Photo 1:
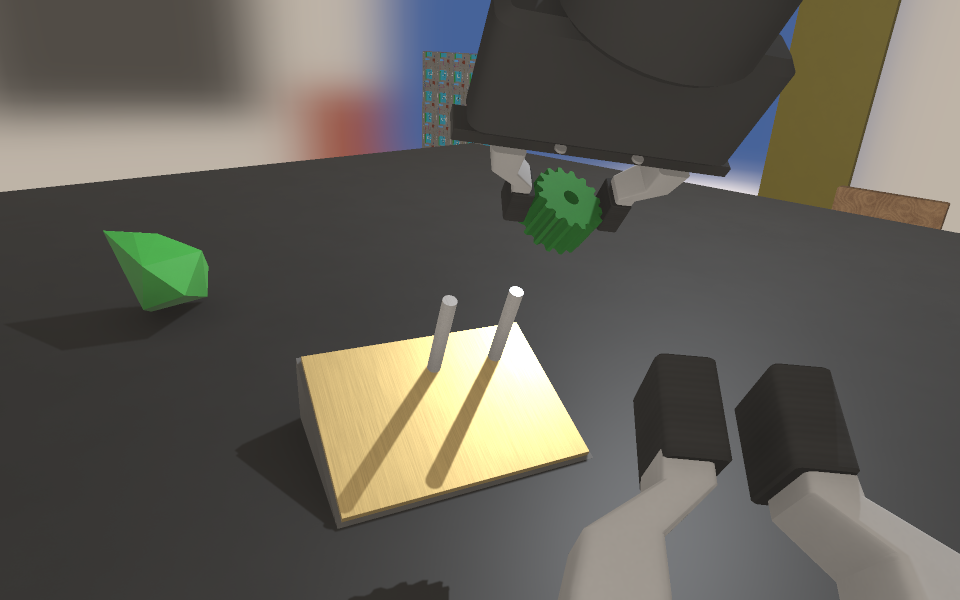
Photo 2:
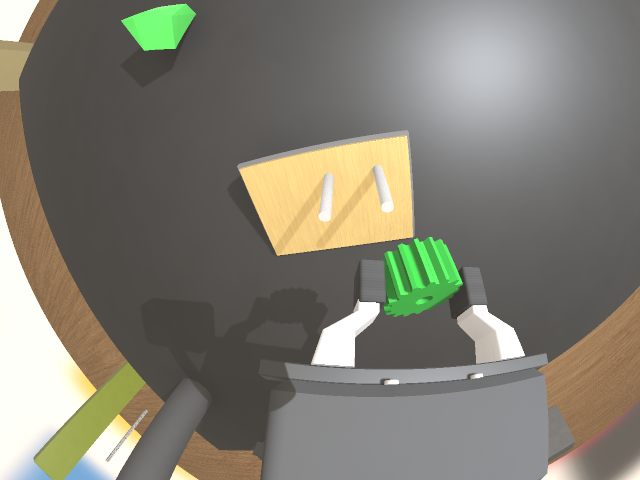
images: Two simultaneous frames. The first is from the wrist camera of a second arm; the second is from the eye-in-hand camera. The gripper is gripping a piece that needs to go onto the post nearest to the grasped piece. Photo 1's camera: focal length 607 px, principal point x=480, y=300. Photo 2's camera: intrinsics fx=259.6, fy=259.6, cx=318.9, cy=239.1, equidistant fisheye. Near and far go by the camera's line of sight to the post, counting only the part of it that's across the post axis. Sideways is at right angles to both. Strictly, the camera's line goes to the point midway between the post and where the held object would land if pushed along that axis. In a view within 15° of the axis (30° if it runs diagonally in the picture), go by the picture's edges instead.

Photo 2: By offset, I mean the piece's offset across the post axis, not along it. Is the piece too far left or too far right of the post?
right

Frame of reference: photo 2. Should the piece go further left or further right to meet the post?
left

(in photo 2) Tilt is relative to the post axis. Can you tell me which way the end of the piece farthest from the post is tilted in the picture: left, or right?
Right

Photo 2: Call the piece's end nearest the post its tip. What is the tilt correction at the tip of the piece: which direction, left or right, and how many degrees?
Right, 6°

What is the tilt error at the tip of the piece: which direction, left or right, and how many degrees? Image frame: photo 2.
Left, 6°

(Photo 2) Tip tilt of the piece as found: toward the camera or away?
As found, the tip is tilted 17° toward the camera.

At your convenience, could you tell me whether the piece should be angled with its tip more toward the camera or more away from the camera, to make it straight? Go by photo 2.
Away
